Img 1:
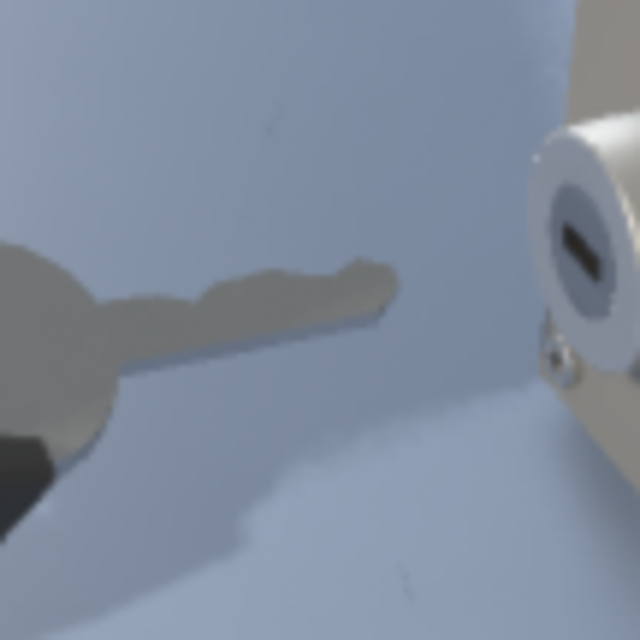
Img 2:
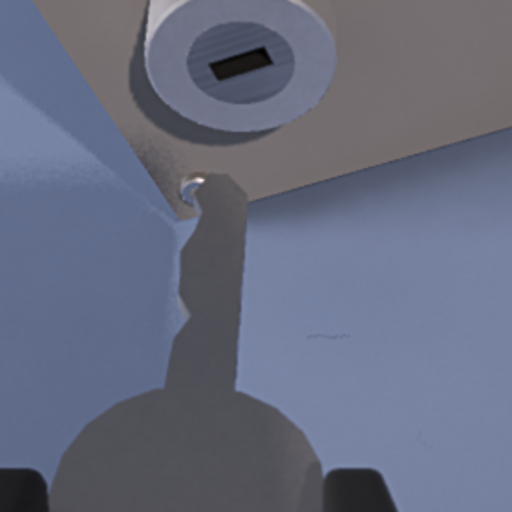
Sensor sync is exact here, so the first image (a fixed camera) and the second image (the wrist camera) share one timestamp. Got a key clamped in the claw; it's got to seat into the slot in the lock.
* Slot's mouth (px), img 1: (582, 252)
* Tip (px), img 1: (393, 282)
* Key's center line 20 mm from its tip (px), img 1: (191, 323)
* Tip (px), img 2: (218, 181)
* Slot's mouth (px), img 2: (240, 63)
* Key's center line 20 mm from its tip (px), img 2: (205, 327)
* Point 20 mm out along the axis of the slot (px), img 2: (237, 187)
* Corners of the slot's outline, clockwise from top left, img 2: (207, 63), (264, 45), (274, 64), (218, 81)
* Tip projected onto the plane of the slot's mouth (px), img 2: (223, 70)
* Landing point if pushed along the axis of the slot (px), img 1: (570, 239)

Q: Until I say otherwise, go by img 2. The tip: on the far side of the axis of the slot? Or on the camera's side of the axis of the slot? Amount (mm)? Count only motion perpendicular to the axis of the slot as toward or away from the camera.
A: 1.0 mm to the far side

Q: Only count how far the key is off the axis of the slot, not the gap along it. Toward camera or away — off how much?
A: 1.0 mm away from the camera.

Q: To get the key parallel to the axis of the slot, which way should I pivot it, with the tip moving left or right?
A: Left

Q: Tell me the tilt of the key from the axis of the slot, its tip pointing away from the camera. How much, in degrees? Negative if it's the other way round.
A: 0

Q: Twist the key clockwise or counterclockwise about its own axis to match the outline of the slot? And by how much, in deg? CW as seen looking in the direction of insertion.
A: 22° counterclockwise

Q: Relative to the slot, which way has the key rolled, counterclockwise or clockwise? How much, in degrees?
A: 22° clockwise
